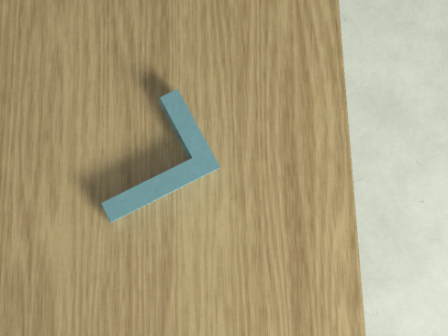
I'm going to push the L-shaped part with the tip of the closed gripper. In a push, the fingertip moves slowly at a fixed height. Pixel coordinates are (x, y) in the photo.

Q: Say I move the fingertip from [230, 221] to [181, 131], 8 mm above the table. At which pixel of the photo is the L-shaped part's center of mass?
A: [168, 163]

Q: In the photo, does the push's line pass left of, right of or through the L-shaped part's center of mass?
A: Right of it

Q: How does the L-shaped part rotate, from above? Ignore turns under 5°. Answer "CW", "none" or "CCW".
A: CCW
